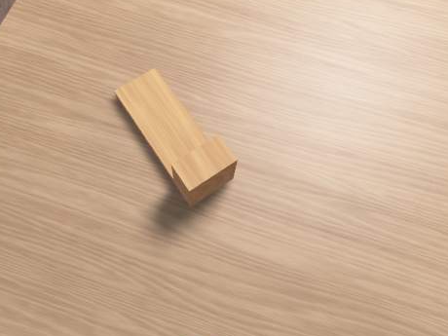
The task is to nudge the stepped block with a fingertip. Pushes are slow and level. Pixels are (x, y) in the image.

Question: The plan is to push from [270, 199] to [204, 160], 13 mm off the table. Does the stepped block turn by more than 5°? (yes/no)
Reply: no
